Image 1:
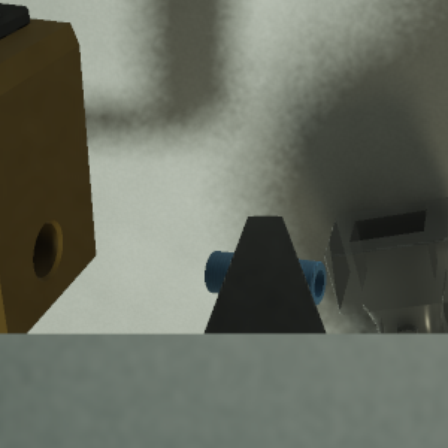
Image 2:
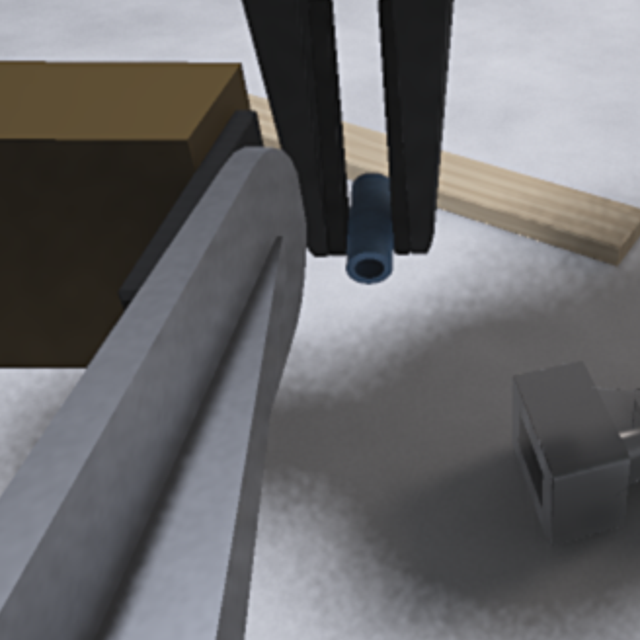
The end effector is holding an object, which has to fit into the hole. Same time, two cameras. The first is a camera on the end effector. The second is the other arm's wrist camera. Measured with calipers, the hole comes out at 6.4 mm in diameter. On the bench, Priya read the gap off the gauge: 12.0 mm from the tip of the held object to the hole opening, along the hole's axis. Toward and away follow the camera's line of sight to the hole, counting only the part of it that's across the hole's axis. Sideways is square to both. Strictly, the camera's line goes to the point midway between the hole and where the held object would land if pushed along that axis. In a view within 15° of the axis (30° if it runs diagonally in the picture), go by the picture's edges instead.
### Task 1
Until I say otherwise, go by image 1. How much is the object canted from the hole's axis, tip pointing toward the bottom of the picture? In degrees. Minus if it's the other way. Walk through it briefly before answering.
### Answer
Tip at [214, 271]
10 mm back along its center line: [277, 279]
If it were straight, that would be at [280, 283]
The difference has a component of 3.6 px toward the top of the picture
At about 7.05 px/mm, that's 3.6 / 7.05 = 0.5 mm
Its tail end leans asin(0.5 / 10) = 3° that way, so its tip points toward the bottom of the picture
Final answer: +3

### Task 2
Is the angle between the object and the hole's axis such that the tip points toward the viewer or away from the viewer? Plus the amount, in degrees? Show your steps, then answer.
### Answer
If it were straight, the object would be seen about 75° from end-on
It's seen about 64° from end-on
Its tail end leans 75 - 64 = 11° toward the viewer, so its tip points away from the viewer
Final answer: Away, 11 deg

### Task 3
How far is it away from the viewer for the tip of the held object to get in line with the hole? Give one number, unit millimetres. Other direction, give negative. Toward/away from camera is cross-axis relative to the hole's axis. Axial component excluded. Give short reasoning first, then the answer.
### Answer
Image 1: tip at [214, 271], hole at [48, 250]
Image 2: tip at [369, 268], hole at [182, 159]
Let g be the gap along the axis, d the offset away from image 1's camera, and s the offset downward in image 1
s ≈ -1.0 mm
In image 1 it looks 23.5 mm out along the axis: 0.9 g + 0.44 d = 23.5
In image 2 it looks 27.1 mm across the axis (right is positive): 0.94 d + 0.33 s = 27.1
Solving: g = 11.8 mm, d = 29.2 mm
Final answer: -29.2
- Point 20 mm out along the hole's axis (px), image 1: [212, 279]
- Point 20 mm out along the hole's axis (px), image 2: [241, 72]
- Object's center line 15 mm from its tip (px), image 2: [372, 192]
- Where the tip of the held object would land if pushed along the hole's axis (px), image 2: [351, 334]
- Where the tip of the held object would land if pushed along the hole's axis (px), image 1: [137, 258]

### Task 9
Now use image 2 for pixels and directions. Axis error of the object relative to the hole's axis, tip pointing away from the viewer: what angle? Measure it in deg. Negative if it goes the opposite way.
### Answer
+3
